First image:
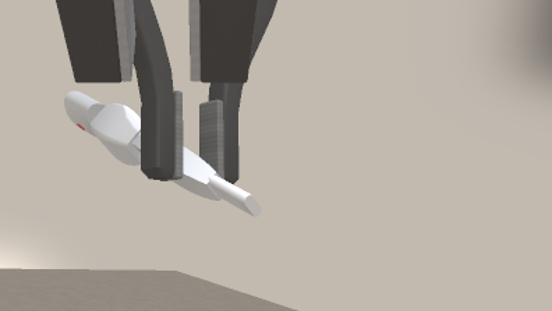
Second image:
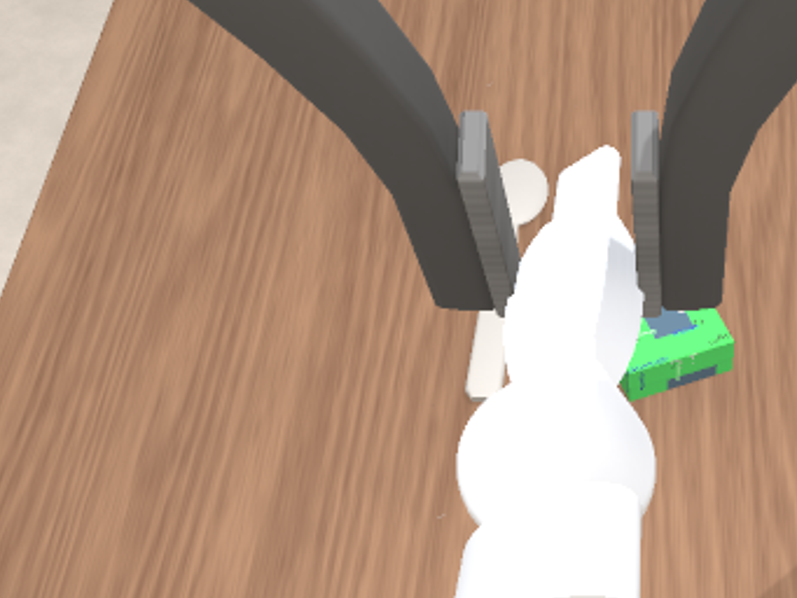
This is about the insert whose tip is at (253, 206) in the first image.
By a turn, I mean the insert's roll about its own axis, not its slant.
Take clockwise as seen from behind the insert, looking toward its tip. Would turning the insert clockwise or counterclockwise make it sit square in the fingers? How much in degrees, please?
clockwise, 30 degrees
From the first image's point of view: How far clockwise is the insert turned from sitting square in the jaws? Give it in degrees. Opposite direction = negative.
+30
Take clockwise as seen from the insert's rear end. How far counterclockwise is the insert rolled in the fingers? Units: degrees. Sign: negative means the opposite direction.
+30
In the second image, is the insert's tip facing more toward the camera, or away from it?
away
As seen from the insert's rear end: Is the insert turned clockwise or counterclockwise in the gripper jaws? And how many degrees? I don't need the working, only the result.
counterclockwise, 30 degrees
